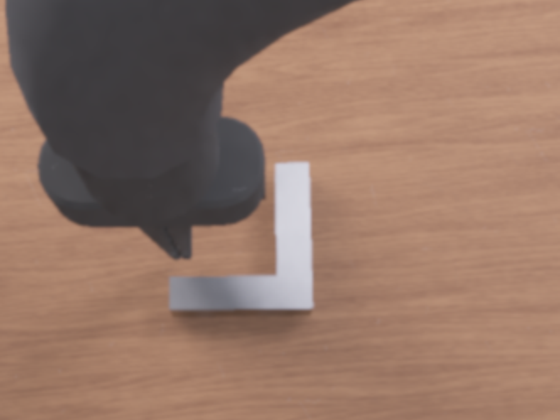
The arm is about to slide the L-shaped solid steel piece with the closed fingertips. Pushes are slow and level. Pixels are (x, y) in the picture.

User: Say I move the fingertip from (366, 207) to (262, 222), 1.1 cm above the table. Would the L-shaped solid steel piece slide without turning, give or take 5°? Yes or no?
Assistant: No
